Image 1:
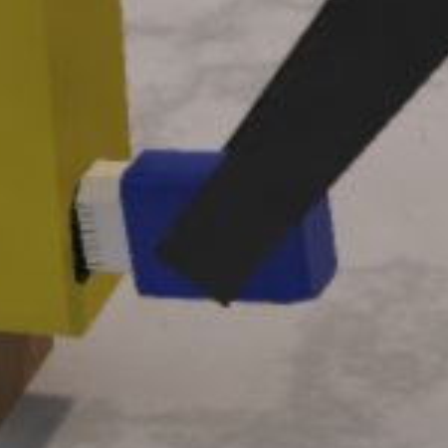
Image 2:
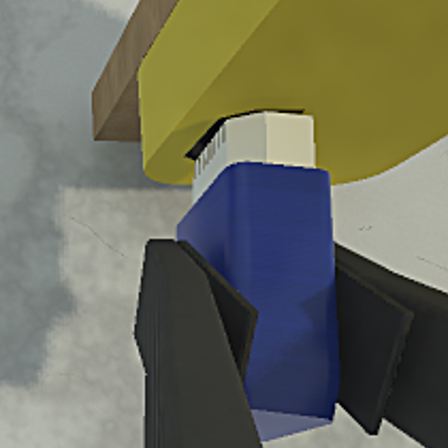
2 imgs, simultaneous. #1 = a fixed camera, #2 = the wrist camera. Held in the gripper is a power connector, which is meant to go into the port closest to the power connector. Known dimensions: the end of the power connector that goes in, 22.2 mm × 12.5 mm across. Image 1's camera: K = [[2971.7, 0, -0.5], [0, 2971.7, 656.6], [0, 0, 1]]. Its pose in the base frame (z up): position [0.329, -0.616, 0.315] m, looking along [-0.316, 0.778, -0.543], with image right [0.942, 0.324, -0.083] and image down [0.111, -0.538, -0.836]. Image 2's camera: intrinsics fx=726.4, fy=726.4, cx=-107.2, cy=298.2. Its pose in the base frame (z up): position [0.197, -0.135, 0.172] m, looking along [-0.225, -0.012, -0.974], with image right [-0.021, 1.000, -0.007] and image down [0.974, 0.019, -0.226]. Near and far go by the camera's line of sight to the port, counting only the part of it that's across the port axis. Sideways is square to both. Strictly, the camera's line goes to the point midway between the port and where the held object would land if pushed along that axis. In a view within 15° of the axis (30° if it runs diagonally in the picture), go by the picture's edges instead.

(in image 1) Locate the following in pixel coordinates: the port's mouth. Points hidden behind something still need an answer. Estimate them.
(81, 234)
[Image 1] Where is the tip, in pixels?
(92, 221)
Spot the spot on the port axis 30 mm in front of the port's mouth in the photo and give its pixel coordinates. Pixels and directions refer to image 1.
(218, 243)
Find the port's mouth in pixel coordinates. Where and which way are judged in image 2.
(235, 139)
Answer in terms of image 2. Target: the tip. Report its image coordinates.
(244, 145)
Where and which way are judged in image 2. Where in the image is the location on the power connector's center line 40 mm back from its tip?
(247, 361)
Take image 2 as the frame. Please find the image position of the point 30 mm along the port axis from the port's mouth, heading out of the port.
(250, 297)
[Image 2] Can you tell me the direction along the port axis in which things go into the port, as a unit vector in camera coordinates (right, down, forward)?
[0.02, -0.97, 0.23]
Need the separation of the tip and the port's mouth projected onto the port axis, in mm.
3 mm
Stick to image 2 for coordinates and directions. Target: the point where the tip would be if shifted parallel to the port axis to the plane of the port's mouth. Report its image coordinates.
(243, 131)
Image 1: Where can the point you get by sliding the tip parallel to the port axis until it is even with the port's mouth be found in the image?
(80, 220)
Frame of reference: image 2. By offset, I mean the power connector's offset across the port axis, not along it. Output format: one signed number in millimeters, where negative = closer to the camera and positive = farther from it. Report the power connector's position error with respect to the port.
-3
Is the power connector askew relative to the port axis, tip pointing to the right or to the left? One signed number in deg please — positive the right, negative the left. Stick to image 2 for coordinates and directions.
4
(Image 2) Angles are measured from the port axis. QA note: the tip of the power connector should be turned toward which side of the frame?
Left
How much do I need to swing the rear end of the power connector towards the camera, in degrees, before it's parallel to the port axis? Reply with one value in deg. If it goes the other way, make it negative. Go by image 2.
-7
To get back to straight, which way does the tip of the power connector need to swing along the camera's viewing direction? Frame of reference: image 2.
Toward the camera
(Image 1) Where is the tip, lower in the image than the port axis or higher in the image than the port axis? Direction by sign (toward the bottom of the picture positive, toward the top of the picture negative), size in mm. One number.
-3
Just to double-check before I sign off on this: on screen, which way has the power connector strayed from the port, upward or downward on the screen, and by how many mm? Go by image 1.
Upward, 3 mm
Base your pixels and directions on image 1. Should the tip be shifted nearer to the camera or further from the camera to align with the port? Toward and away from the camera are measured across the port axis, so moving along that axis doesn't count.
Further
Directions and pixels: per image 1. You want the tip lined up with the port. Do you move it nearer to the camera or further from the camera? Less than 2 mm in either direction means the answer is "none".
none
